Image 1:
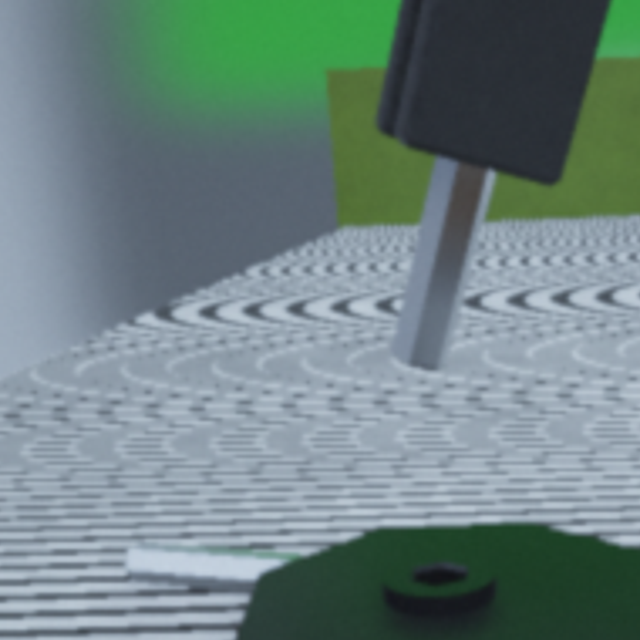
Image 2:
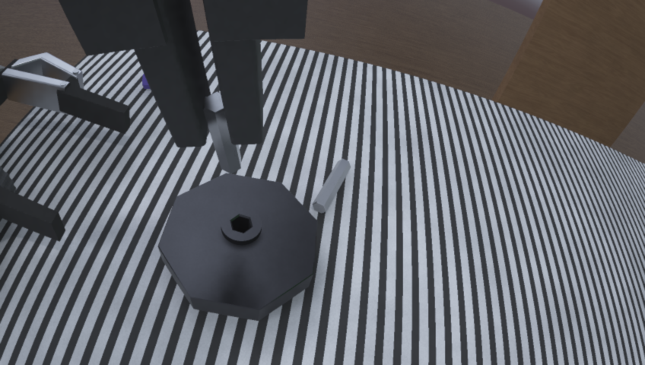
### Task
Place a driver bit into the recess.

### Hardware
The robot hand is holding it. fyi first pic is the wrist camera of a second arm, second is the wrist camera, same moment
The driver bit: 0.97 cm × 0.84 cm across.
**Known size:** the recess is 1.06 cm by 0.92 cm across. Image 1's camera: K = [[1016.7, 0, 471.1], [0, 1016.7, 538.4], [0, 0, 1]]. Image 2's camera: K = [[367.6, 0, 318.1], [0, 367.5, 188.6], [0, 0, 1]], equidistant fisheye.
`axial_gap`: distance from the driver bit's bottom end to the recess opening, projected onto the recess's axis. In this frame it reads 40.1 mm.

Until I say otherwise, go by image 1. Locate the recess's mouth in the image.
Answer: [438, 574]

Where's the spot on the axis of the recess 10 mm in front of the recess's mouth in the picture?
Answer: [436, 522]

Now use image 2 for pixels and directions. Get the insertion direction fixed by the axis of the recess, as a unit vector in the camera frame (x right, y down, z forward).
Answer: [-0.18, 0.64, 0.75]

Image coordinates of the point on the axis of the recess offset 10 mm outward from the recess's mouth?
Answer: [241, 211]

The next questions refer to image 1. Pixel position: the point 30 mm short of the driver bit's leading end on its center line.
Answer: [463, 176]

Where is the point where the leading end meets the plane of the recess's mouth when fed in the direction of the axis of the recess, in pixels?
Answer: [430, 585]

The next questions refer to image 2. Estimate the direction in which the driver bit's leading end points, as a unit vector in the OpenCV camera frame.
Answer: [-0.09, 0.41, 0.91]

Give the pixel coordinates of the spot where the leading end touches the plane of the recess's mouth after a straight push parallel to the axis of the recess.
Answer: [231, 218]

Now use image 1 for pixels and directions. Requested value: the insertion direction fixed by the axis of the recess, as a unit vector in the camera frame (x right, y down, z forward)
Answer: [0.04, 0.94, 0.34]

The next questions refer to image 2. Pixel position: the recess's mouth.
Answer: [241, 223]

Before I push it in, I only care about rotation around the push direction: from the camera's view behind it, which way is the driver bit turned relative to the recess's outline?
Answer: Clockwise

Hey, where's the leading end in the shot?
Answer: [231, 164]

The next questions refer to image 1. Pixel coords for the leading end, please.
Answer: [417, 362]

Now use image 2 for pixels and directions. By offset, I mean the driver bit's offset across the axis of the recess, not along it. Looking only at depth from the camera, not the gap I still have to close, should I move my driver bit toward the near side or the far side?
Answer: Toward the near side.

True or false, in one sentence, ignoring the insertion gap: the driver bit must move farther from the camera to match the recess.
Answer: False, it must not move farther from the camera.

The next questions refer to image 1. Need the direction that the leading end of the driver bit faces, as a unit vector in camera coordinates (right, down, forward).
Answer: [-0.26, 0.89, 0.38]

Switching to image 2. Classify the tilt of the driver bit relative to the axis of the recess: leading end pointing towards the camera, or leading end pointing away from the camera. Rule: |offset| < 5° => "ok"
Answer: away

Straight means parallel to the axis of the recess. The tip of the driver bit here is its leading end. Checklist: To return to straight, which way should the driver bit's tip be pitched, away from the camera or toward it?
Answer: The tip should be pitched 15.8° toward the camera.

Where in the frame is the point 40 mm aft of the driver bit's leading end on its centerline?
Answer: [217, 108]

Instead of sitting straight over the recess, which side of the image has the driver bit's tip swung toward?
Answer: Right

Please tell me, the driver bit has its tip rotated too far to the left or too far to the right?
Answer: Too far to the right.

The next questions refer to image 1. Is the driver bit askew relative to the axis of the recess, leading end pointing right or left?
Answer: left

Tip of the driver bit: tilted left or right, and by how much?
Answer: Left by 16.8°
